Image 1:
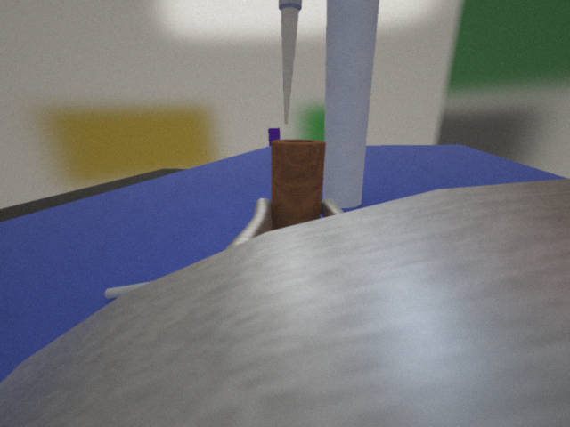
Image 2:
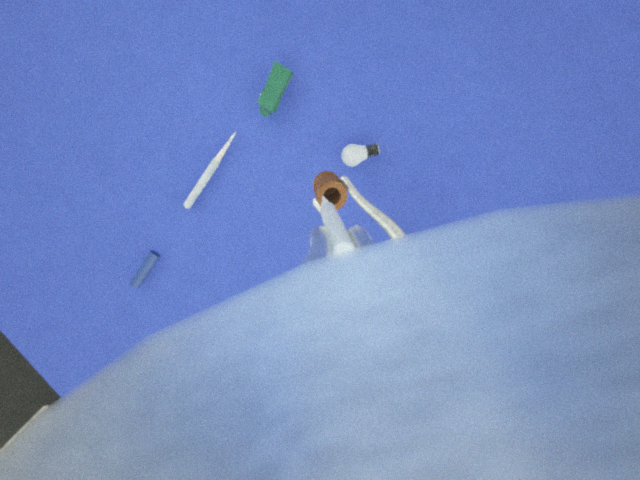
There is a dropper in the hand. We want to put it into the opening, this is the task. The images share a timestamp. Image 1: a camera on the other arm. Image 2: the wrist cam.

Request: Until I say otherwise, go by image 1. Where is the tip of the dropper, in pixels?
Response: (286, 123)
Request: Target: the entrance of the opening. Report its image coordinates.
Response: (298, 141)
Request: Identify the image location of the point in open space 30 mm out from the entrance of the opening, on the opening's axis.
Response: (301, 57)
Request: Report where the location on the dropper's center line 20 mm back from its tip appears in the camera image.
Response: (287, 70)
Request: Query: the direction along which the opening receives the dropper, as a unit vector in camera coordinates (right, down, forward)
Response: [-0.01, 0.93, 0.37]
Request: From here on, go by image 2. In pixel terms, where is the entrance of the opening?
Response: (332, 196)
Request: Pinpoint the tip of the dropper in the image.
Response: (322, 196)
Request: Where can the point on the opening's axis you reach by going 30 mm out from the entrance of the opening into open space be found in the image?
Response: (336, 205)
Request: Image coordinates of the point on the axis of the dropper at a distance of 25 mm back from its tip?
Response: (325, 204)
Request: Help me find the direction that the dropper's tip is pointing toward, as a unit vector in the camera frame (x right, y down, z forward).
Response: [-0.05, -0.35, 0.94]
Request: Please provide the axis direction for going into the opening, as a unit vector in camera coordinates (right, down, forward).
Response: [-0.03, -0.35, 0.93]
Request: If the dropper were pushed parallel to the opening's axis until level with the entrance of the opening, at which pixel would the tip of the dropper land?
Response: (322, 195)
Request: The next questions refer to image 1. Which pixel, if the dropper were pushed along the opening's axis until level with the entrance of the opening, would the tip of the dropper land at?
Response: (285, 140)
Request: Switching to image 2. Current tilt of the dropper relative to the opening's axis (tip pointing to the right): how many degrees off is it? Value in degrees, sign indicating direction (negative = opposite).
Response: -1
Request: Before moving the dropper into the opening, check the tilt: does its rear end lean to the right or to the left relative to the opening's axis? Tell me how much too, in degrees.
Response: 1° right
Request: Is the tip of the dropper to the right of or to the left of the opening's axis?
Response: Left
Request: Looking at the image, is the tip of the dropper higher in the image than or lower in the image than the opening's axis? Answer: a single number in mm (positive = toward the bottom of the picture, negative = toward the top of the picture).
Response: -1.1
